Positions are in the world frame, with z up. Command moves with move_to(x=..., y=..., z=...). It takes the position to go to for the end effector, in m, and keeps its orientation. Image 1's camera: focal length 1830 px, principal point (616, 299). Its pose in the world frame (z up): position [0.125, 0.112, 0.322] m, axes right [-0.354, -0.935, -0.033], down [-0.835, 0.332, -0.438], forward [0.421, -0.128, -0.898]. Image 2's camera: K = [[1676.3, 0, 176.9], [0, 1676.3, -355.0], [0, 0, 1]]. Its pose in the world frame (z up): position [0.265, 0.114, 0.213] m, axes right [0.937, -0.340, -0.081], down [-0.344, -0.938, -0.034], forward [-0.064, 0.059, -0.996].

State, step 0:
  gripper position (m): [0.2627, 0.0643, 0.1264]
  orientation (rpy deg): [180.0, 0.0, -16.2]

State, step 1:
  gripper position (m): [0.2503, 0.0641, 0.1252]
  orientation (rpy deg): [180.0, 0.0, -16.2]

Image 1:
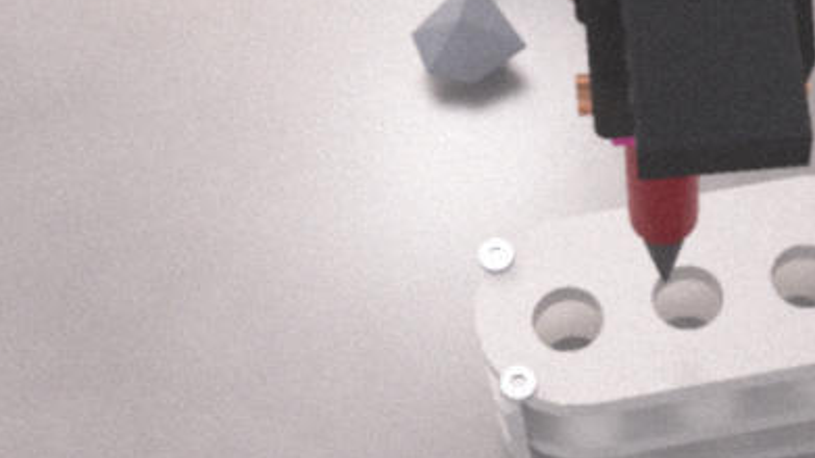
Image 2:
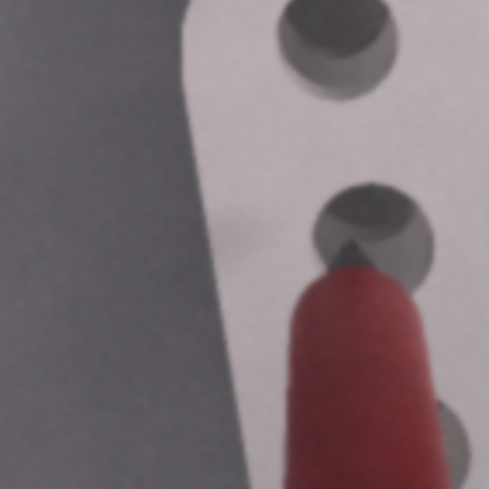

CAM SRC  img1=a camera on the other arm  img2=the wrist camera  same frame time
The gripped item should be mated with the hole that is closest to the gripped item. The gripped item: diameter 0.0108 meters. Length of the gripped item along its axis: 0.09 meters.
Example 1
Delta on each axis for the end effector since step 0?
[-0.0124, -0.0002, -0.0012]
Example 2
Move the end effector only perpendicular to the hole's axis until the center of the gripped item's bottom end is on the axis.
move_to(x=0.2513, y=0.0597, z=0.1252)
